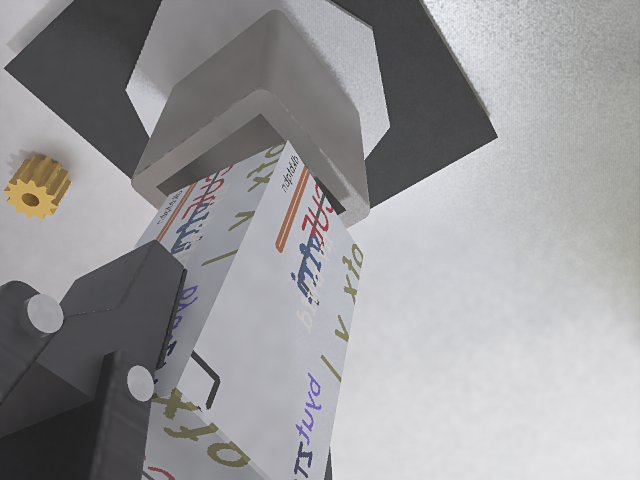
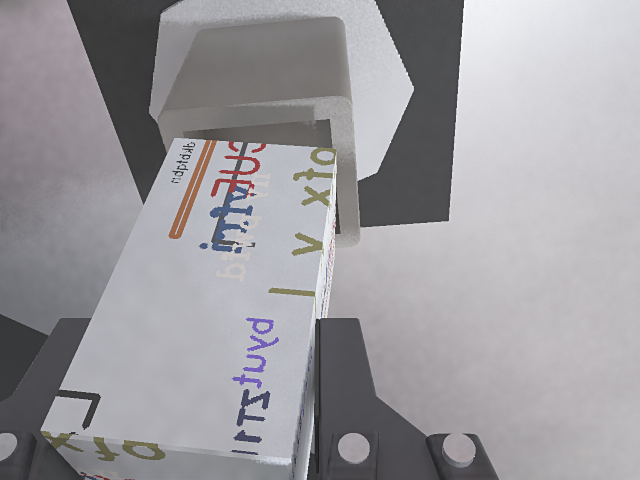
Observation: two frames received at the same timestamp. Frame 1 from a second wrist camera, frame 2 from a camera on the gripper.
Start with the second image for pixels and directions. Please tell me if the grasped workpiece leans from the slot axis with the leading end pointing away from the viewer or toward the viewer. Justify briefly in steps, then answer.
If it were straight, the grasped workpiece would be seen about 37° from end-on
It's seen about 46° from end-on
Its back end leans 46 - 37 = 9° away from the viewer, so its leading end points toward the viewer
Answer: toward
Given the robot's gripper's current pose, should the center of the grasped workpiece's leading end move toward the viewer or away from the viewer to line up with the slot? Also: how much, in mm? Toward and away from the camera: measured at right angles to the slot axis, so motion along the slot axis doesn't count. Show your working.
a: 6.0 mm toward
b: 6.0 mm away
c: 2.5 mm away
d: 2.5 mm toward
The second image: leading end at [262, 200], slot at [267, 186]
The first image: leading end at [267, 223], slot at [252, 198]
Let g be the gap along the axis, d the offset away from the second image's camera, and s the offset to the right in the second image
s ≈ -0.8 mm
In the second image it looks 3.7 mm out along the axis: 0.58 g + 0.81 d = 3.7
In the first image it looks 4.6 mm across the axis (right is positive): -0.84 d + 0.54 s = 4.6
Solving: g = 14.7 mm, d = -6.0 mm
Answer: b
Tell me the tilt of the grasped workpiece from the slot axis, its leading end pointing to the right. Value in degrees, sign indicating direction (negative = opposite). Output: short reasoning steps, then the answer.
Leading end at [262, 200]
50 mm back along its center line: [213, 385]
If it were straight, that would be at [240, 367]
The difference has a component of 24.6 px to the left
At about 5.5 px/mm, that's 24.6 / 5.5 = 4.5 mm
Its back end leans asin(4.5 / 50) = 5° that way, so its leading end points to the right
Answer: 5
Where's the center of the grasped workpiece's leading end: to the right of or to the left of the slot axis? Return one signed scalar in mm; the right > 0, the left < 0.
-0.8
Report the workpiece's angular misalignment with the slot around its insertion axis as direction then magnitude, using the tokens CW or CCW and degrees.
CW 5
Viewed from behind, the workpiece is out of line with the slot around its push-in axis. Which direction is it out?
Clockwise
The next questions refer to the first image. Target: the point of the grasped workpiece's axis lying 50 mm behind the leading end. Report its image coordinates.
[201, 383]
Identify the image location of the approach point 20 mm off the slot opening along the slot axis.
[245, 245]
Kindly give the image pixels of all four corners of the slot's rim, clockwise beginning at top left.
[155, 186], [260, 113], [346, 210], [246, 267]
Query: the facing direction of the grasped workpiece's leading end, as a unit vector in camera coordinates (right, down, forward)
[0.17, -0.62, 0.77]
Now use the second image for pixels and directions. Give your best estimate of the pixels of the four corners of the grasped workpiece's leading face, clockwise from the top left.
[177, 138], [334, 148], [333, 253], [203, 242]
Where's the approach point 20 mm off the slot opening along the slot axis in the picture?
[261, 233]
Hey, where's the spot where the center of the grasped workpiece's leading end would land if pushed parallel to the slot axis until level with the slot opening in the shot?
[266, 167]
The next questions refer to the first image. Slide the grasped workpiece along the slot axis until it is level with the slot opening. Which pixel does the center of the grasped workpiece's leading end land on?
[271, 190]
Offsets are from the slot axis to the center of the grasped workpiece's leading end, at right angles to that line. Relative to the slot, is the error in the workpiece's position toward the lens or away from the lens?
Toward the lens
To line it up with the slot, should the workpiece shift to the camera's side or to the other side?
the other side
